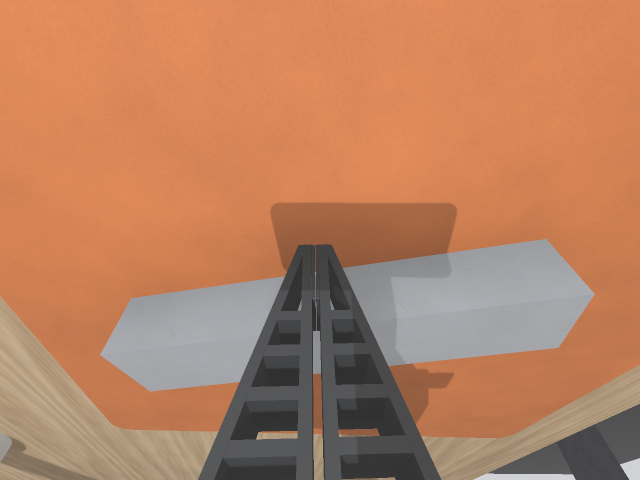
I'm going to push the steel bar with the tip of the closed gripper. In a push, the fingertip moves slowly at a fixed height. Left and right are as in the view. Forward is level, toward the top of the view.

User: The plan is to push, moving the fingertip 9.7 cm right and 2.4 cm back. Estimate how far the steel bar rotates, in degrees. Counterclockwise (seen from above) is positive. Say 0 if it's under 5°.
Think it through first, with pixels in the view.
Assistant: The push goes from (315, 262) to (553, 298).
In the view, it goes mostly right.
The center of mass is at (331, 321).
The push's line passes above the center of mass.
Pushing right, above the center of mass, turns it clockwise.
Answer: -13
